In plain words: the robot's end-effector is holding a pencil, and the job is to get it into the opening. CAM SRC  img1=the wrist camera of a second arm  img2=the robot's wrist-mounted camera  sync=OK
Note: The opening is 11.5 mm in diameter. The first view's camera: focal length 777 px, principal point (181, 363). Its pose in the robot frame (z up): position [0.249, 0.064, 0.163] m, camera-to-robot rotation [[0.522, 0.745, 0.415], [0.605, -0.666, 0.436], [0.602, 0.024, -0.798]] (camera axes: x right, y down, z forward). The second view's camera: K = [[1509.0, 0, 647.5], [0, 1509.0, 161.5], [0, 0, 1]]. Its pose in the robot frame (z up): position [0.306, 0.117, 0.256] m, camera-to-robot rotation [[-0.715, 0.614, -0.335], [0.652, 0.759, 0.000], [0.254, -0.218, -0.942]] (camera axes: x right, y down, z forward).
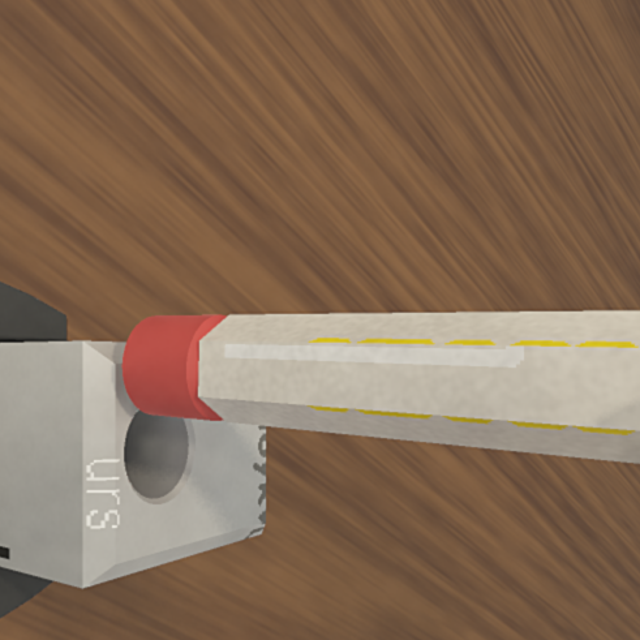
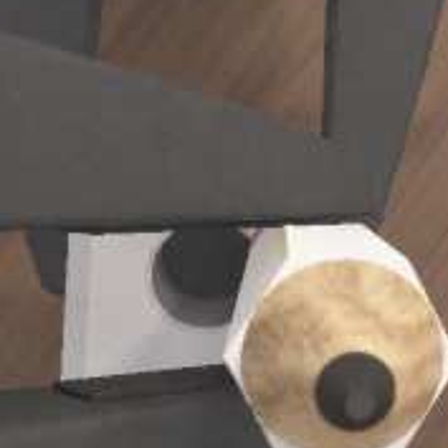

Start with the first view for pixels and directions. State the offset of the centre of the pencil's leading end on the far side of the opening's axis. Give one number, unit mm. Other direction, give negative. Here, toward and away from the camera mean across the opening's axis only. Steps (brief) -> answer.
Leading end at (150, 365), opening at (161, 449)
Gap along the axis ≈ 1.5 mm
Pushed straight in, it lands at (140, 365)
Its miss has a component of 25.7 px nearer to the camera
Scale that way ≈ 5.84 px/mm
Offset = 25.7 / 5.84 = 4.4 mm
So: -4.4

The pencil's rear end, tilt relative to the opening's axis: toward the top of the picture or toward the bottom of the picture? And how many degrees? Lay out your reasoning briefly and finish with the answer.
Leading end at (150, 365)
30 mm back along its center line: (408, 376)
If it were straight, that would be at (409, 365)
The difference has a component of 11.5 px toward the bottom of the picture
At about 11.59 px/mm, that's 11.5 / 11.59 = 1.0 mm
Its rear end leans asin(1.0 / 30) = 2° that way, so its leading end points toward the top of the picture
So: 2° down
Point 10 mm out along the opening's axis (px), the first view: (231, 456)
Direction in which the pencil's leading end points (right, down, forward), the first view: [-0.76, -0.03, 0.64]
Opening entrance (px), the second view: (207, 275)
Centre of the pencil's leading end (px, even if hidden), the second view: (304, 245)
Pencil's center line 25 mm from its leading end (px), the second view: (309, 260)
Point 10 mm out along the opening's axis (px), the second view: (206, 284)
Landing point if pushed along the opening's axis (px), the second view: (303, 244)

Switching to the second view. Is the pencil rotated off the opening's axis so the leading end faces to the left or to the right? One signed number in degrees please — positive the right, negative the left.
2

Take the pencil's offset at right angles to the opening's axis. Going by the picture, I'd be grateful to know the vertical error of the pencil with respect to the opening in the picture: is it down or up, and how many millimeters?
Up, 3.1 mm

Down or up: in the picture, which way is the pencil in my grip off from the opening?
up

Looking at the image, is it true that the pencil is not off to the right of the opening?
No

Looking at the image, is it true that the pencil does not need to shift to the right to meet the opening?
Yes
